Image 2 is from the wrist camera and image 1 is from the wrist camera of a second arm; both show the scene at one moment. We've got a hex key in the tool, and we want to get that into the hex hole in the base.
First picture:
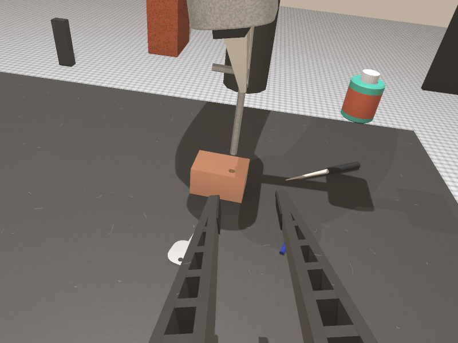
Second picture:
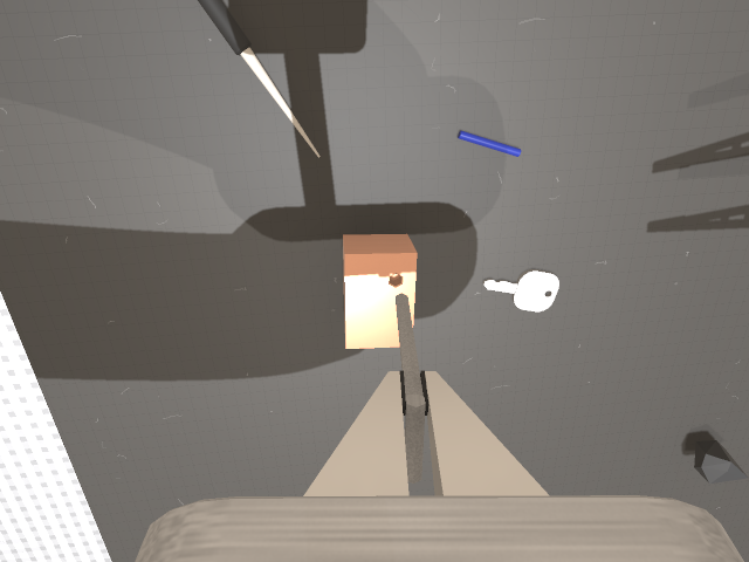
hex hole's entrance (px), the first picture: (231, 170)
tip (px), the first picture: (233, 153)
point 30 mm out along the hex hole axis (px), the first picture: (235, 143)
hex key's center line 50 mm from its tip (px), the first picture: (240, 101)
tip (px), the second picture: (401, 298)
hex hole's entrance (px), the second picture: (395, 280)
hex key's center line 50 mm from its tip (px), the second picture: (409, 361)
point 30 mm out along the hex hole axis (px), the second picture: (405, 308)
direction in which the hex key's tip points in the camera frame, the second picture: [0.00, -0.40, 0.92]
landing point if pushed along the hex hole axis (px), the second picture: (396, 281)
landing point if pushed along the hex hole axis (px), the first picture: (231, 170)
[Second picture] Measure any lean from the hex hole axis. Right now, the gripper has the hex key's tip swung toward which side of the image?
Right
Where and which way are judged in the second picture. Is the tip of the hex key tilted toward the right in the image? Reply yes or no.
yes
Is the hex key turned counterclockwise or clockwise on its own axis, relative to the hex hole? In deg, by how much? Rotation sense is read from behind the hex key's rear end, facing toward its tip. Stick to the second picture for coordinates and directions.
counterclockwise, 1°
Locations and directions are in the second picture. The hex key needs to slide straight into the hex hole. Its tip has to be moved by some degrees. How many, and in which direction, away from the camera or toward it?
2 degrees, toward the camera.
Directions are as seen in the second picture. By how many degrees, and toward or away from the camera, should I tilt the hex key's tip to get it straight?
2 degrees, toward the camera.
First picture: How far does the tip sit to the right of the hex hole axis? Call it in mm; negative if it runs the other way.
-0.7
